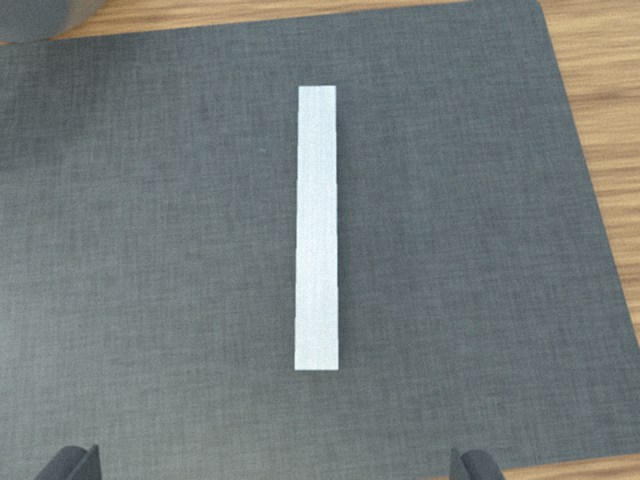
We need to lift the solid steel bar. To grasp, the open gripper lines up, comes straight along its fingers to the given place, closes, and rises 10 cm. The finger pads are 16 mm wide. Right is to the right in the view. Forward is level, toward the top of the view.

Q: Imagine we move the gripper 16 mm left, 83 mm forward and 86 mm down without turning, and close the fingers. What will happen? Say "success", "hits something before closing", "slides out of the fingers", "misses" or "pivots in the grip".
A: success
